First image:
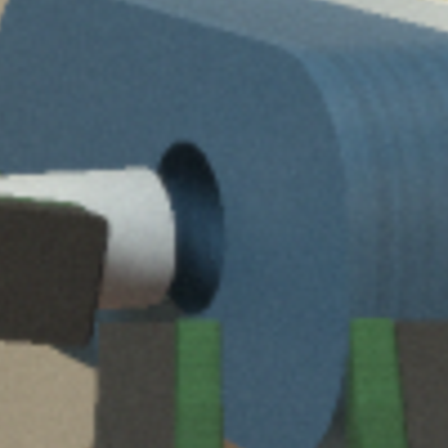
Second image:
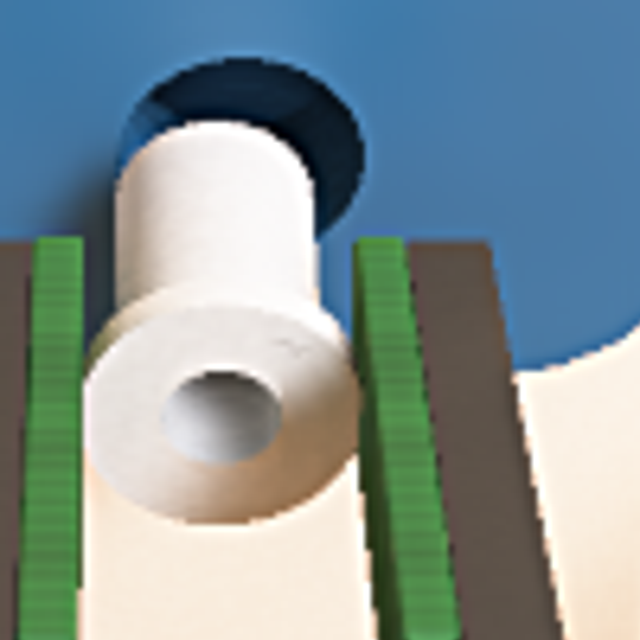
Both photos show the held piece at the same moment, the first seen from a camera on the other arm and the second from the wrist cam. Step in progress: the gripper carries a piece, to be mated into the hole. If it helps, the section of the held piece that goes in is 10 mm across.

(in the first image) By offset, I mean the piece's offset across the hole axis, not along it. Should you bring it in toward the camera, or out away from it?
In toward the camera
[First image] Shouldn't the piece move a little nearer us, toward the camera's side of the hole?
Yes
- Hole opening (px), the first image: (187, 227)
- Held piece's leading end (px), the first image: (146, 236)
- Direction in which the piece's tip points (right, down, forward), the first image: [0.88, -0.07, 0.48]
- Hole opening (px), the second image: (240, 161)
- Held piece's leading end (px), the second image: (214, 202)
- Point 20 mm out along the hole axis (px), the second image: (252, 406)
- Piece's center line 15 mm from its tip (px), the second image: (220, 387)
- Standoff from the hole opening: 2.6 mm
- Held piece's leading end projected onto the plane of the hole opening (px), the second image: (213, 173)
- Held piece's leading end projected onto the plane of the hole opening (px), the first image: (178, 234)
